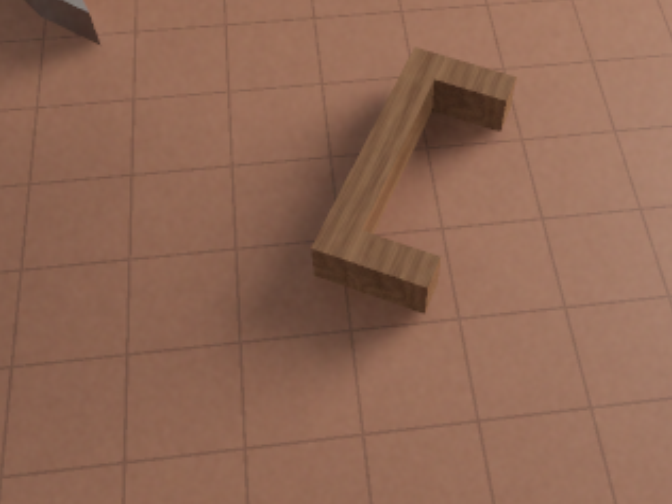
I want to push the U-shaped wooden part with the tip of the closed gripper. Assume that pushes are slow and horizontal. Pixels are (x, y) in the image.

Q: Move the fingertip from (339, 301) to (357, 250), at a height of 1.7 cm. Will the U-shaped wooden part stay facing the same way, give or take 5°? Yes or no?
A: Yes
